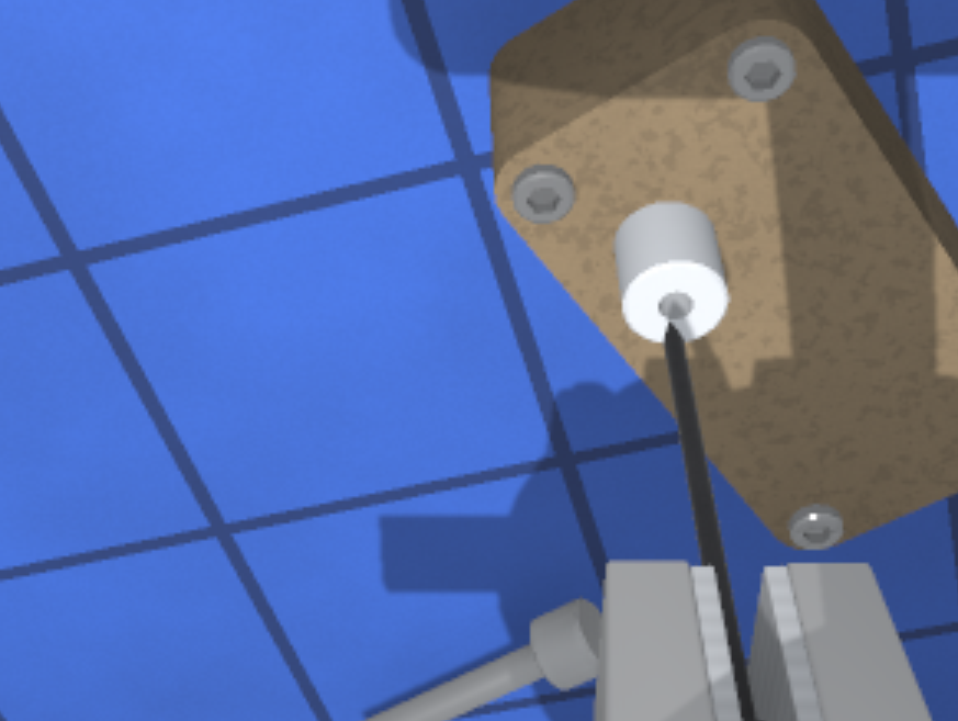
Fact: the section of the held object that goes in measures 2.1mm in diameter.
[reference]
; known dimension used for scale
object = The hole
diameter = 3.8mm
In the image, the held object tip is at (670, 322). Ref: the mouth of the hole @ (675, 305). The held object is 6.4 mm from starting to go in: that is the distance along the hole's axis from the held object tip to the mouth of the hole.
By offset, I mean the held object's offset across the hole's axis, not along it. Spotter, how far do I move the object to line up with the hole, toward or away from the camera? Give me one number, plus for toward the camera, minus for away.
-3.2 mm

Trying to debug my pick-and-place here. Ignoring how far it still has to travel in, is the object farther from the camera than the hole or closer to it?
Closer

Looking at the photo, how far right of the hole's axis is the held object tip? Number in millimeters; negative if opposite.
-0.9

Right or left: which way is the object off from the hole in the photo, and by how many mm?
Left, 0.9 mm

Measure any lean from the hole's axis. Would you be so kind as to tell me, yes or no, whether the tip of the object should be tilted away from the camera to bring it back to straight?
No

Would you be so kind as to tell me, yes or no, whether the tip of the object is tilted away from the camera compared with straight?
Yes

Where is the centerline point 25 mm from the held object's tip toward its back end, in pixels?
(699, 482)

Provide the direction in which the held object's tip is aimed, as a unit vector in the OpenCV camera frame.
[0.02, -0.59, 0.81]

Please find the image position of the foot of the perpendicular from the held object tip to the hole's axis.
(682, 344)

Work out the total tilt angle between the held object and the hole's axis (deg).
4.3°
